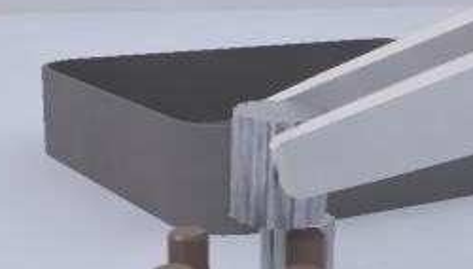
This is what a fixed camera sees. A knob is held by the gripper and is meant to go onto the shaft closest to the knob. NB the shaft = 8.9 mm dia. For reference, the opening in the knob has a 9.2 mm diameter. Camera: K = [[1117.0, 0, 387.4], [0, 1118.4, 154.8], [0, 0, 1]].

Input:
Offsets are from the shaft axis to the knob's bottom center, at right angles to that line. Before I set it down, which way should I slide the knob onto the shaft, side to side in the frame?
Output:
Right
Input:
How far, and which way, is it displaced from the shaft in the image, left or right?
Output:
5.9 mm left
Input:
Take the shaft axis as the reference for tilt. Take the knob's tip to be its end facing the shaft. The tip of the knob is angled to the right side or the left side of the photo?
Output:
It is angled to the left side.
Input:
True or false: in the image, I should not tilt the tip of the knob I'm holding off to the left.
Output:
True
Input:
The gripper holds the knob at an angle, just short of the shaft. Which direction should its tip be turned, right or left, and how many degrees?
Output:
Right, 2 degrees
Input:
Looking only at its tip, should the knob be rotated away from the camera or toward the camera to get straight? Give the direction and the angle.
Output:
Toward the camera, 2°
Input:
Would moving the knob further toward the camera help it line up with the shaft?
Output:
Yes
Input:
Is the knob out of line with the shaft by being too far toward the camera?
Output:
No
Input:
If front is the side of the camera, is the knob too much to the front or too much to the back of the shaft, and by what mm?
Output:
Too much to the back, 4.2 mm.
